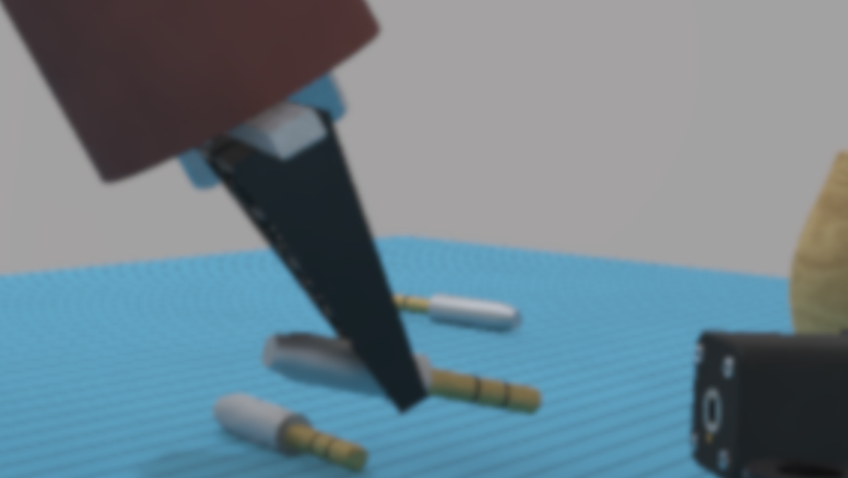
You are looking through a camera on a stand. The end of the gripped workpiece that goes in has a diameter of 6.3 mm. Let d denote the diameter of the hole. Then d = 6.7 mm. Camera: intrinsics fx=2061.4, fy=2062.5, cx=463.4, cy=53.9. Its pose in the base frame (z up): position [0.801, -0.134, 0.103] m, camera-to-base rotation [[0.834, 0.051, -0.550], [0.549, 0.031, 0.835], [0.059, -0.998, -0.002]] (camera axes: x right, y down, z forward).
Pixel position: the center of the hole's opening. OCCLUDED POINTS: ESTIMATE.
x=712, y=410
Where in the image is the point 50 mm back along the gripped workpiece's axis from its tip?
x=337, y=364
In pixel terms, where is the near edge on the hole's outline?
x=717, y=410
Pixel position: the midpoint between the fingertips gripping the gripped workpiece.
x=406, y=398
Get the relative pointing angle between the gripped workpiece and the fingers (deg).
48°
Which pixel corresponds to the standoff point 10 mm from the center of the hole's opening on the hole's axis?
x=670, y=409
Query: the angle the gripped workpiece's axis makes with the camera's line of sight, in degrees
60°
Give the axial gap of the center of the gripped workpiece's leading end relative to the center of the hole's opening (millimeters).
40.9 mm
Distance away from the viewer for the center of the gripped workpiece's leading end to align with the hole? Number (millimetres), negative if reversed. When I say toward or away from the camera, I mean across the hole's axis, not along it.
-2.4
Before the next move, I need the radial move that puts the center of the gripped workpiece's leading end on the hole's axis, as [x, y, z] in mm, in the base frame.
[1.9, -1.8, -0.7]
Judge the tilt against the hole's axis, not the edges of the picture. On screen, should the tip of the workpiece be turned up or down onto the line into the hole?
up
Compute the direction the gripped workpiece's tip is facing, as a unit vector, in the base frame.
[0.50, 0.85, -0.18]
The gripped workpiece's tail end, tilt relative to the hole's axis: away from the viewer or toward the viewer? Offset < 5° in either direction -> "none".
toward
